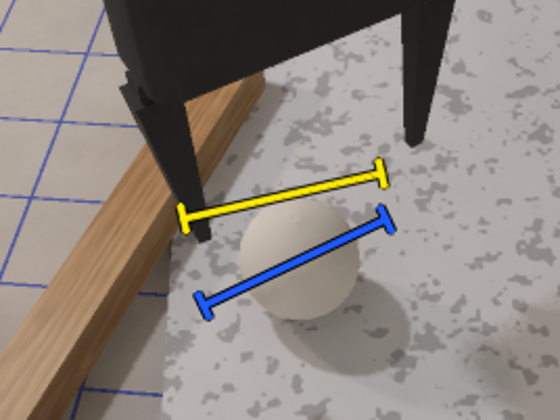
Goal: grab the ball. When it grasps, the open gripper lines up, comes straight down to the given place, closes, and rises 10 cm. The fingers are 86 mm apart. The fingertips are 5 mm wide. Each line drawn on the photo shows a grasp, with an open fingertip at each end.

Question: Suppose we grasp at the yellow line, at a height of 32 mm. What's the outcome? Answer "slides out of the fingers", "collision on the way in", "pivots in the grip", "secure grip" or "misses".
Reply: misses
